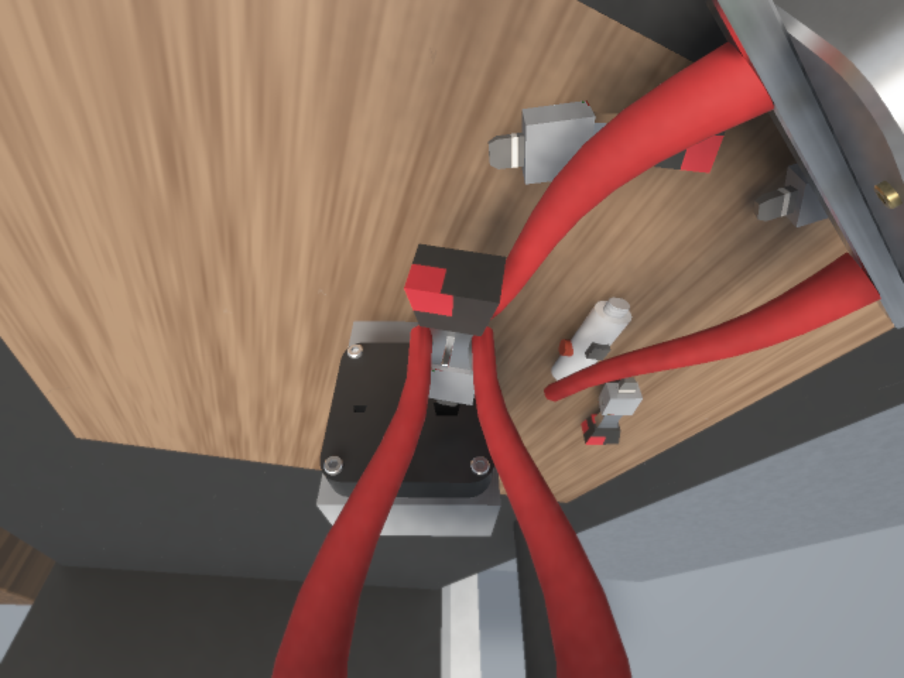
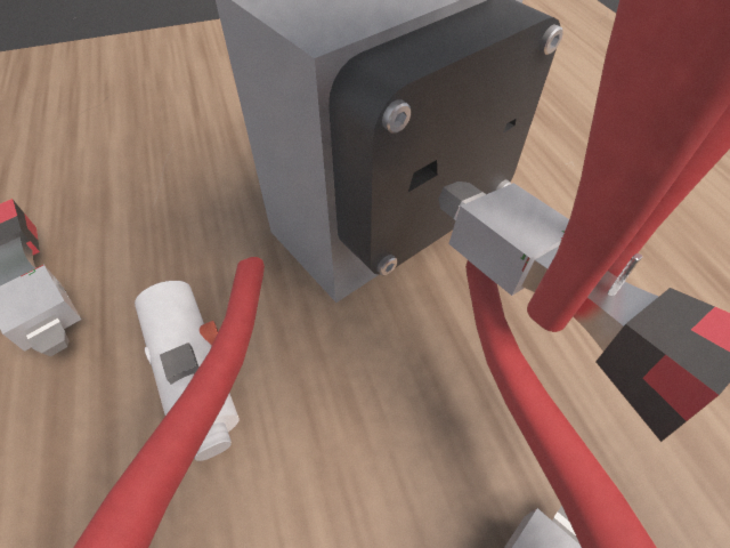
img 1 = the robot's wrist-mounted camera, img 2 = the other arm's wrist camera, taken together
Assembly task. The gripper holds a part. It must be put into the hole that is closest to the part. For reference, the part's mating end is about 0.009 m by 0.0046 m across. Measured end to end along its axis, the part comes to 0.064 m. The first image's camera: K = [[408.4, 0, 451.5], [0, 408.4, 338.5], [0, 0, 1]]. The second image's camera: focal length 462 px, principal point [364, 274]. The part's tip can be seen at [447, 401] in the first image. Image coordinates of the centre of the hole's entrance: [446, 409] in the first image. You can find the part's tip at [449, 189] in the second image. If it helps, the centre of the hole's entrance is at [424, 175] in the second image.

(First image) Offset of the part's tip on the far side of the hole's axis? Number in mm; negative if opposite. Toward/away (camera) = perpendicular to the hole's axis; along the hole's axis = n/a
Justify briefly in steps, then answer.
The first image: tip at [447, 401], hole at [446, 409]
The second image: tip at [449, 189], hole at [424, 175]
Let g be the gap along the axis, d the offset away from the first image's camera, and s the offset to the right in the first image
s ≈ 0.3 mm
In the first image it looks 2.9 mm out along the axis: 0.49 g + 0.87 d = 2.9
In the second image it looks 6.9 mm out along the axis: 0.86 g + 0.38 d - 0.33 s = 6.9
Solving: g = 8.9 mm, d = -1.7 mm
=> -1.7

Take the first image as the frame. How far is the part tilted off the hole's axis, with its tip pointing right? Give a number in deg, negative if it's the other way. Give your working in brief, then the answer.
Tip at [447, 401]
50 mm back along its center line: [454, 309]
If it were straight, that would be at [448, 302]
The difference has a component of 6.0 px right
At about 3.87 px/mm, that's 6.0 / 3.87 = 1.6 mm
Its back end leans asin(1.6 / 50) = 2° that way, so its tip points left
=> -2

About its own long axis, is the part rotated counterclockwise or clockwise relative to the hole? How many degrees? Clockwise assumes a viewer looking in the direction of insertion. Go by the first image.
Clockwise, 10°

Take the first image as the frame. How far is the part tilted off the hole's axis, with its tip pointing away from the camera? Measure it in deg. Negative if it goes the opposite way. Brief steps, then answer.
Tip at [447, 401]
50 mm back along its center line: [454, 309]
If it were straight, that would be at [448, 302]
The difference has a component of 7.2 px closer to the camera
At about 2.81 px/mm, that's 7.2 / 2.81 = 2.6 mm
Its back end leans asin(2.6 / 50) = 3° that way, so its tip points farther from the camera
=> 3

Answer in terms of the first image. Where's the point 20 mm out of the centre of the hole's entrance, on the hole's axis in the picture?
[446, 379]

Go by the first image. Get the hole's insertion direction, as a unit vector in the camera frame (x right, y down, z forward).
[-0.01, 0.63, 0.78]

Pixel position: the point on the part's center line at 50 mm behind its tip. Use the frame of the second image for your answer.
[642, 331]

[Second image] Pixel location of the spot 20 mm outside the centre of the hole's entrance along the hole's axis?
[484, 221]

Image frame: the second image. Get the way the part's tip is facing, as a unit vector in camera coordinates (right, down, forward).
[-0.60, -0.61, 0.52]

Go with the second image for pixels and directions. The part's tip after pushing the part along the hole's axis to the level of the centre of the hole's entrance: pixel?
[423, 170]

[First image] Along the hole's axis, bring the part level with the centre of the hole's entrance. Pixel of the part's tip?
[447, 413]

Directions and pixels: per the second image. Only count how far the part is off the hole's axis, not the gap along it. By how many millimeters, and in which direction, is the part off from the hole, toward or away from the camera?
1.4 mm toward the camera

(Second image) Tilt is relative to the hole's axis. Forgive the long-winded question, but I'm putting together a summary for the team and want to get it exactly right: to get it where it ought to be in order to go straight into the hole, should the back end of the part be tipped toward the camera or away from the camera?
Away

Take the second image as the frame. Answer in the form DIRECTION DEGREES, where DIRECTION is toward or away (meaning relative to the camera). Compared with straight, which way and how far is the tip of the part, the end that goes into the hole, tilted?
away 3
